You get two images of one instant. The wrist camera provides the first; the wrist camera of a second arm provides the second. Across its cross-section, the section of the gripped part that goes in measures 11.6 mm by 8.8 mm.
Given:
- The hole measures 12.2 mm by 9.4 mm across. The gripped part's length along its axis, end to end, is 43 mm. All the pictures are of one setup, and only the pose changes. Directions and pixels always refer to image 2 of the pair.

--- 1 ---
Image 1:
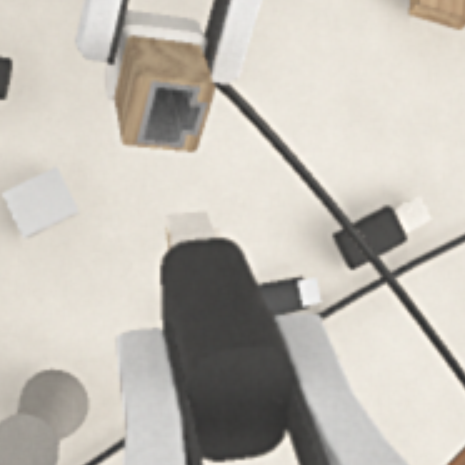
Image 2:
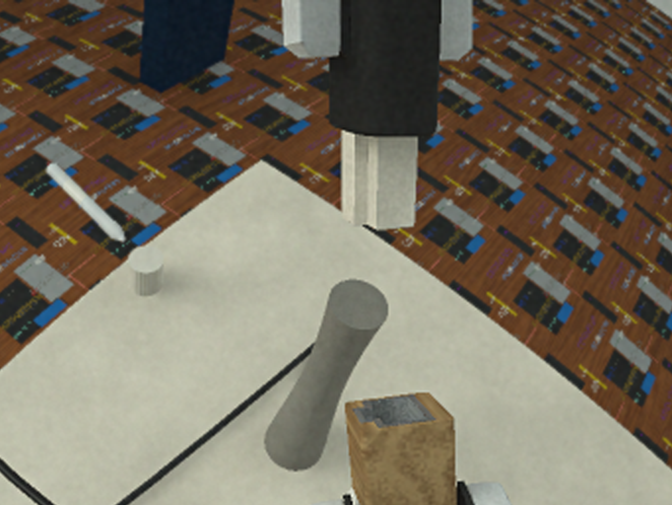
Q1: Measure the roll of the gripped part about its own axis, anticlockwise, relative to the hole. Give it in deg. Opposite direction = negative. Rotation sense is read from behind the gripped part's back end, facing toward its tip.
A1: 13

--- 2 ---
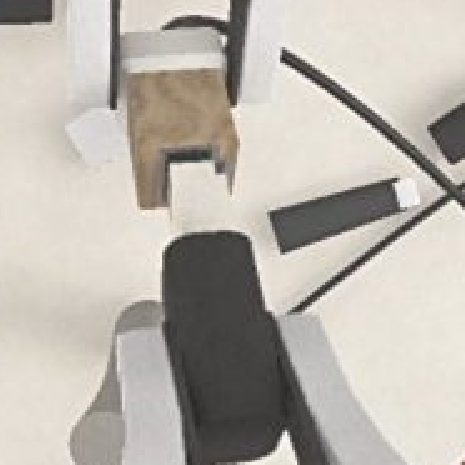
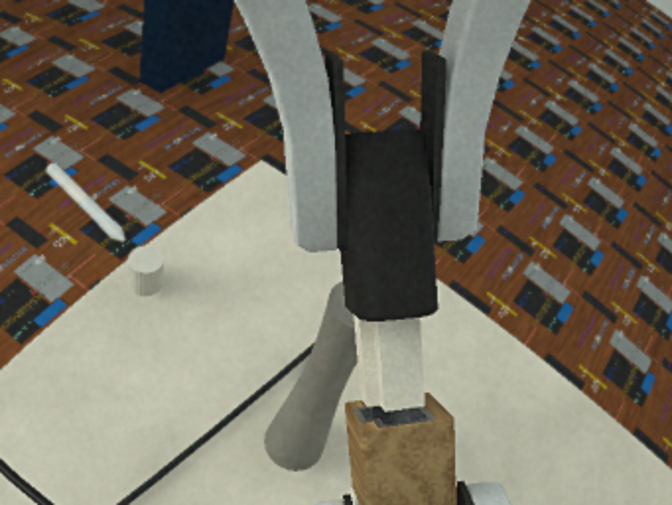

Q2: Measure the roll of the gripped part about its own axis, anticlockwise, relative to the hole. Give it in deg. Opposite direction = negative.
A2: 0

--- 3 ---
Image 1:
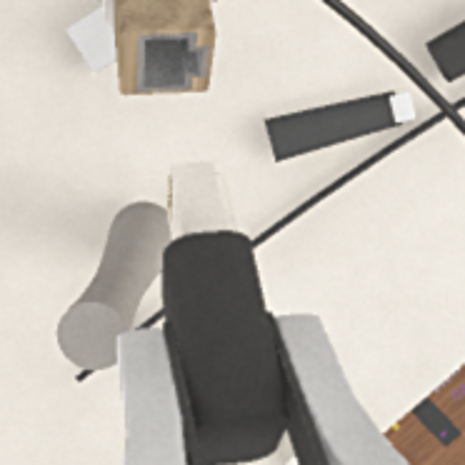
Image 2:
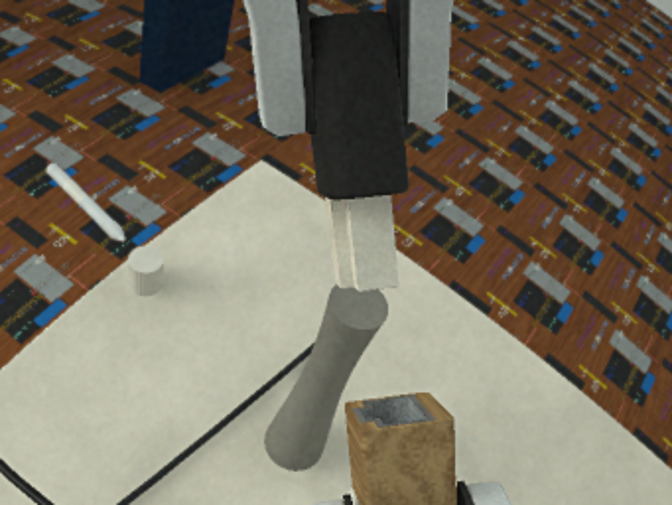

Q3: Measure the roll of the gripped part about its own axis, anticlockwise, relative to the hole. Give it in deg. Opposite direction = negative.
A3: 0

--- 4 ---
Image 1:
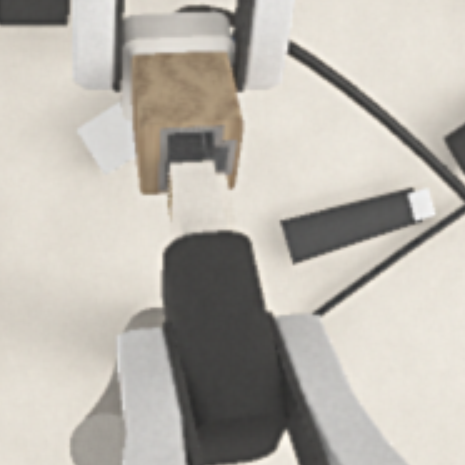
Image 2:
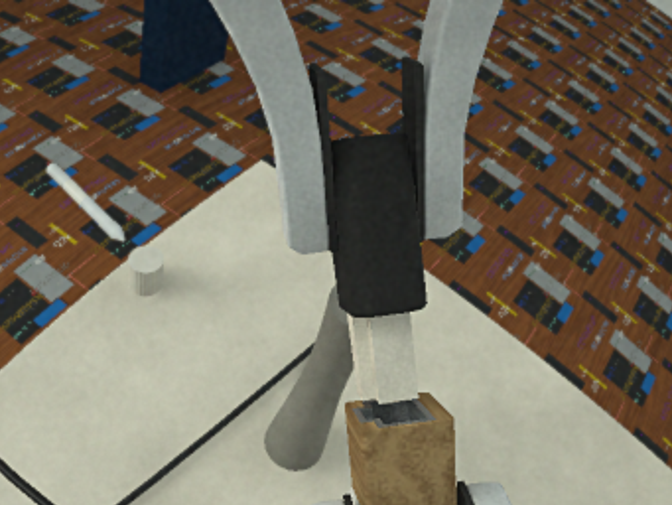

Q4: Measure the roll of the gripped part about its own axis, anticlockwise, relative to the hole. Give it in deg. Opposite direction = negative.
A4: 0

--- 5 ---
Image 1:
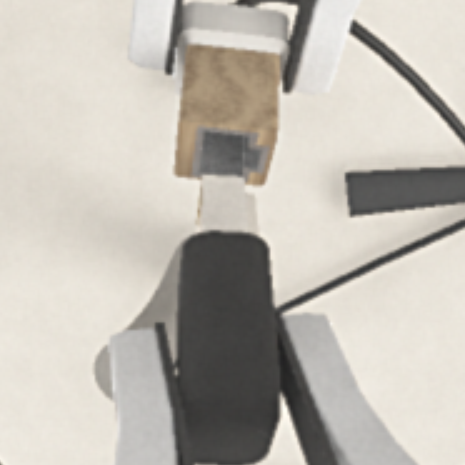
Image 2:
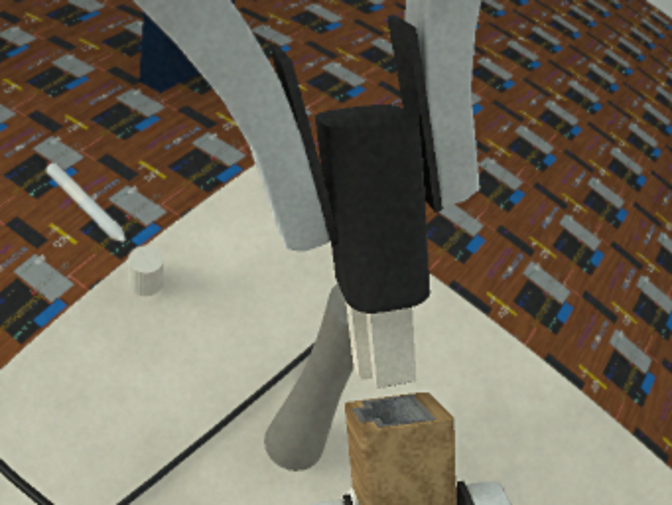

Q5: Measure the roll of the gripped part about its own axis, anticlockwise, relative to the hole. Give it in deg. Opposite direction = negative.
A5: 0

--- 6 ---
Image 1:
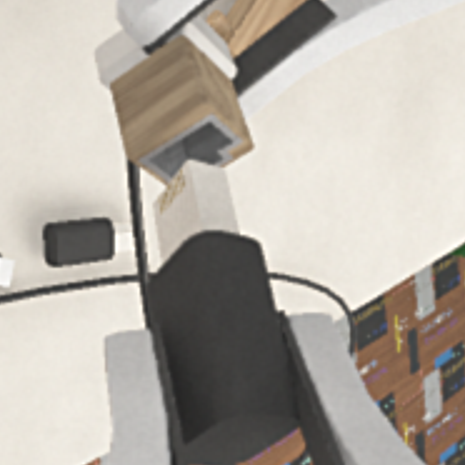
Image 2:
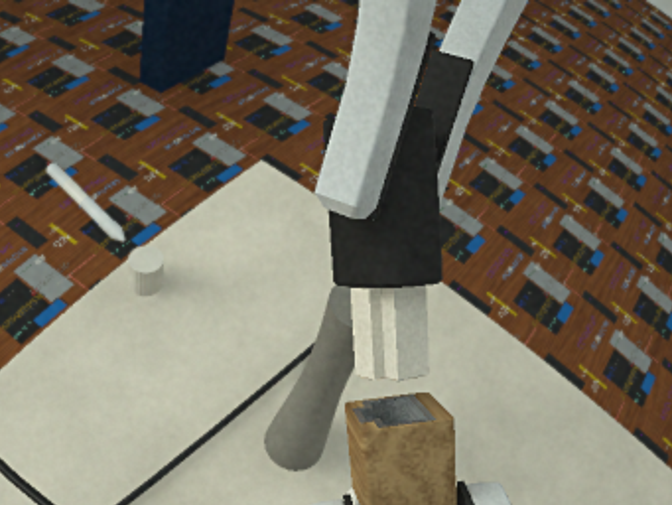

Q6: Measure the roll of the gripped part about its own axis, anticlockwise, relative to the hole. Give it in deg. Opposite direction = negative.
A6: 25
